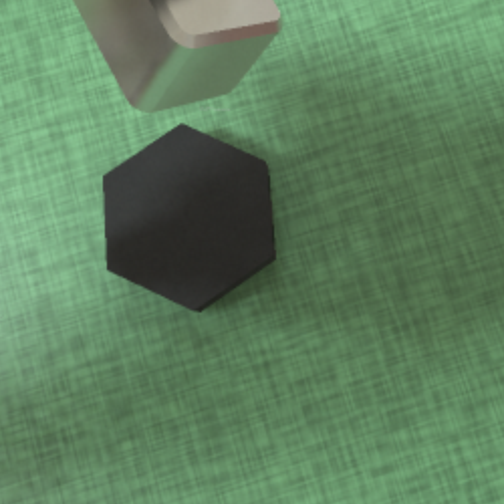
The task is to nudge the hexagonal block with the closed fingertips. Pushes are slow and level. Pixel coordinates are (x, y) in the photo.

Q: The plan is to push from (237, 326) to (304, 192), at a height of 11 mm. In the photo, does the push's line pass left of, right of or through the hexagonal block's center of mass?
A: Right of it

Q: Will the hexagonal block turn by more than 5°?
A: Yes
